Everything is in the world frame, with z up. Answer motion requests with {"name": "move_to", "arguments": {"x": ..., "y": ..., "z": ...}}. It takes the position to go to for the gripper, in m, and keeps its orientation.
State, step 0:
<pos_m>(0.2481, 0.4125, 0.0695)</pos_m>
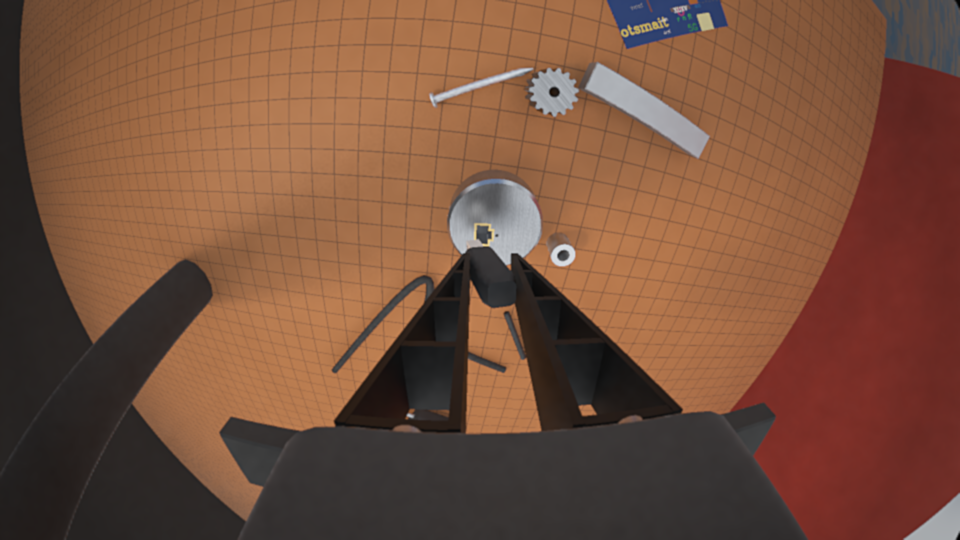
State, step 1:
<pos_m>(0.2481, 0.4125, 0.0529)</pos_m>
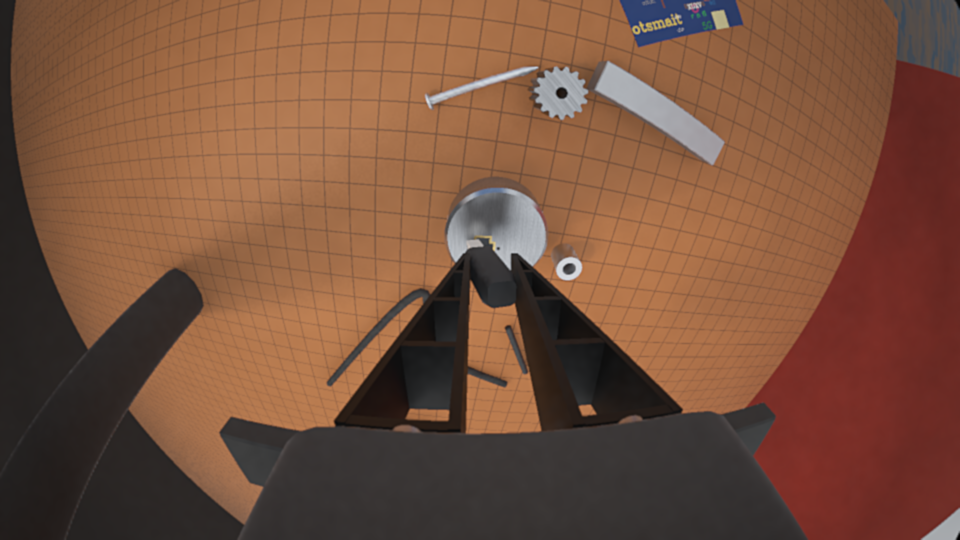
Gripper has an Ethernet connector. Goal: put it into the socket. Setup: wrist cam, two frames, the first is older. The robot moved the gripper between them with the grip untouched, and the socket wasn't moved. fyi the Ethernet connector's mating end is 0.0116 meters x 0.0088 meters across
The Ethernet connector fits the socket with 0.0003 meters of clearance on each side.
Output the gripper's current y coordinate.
0.4125 m
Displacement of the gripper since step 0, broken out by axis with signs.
(0.0000, 0.0000, -0.0166)
